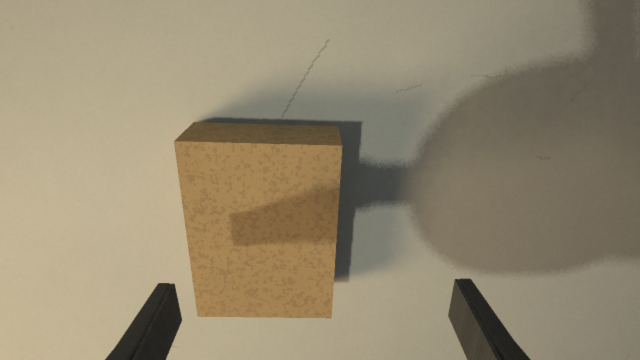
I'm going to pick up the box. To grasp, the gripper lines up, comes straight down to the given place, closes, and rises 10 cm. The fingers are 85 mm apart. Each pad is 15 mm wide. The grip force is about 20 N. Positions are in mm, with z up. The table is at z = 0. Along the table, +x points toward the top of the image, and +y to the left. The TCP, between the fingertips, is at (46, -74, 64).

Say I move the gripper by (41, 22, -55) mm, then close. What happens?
It's held firmly, and lifts cleanly.

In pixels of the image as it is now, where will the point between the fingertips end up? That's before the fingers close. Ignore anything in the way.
(258, 123)

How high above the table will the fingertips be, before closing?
8 mm

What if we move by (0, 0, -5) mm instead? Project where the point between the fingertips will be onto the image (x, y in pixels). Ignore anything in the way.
(315, 289)
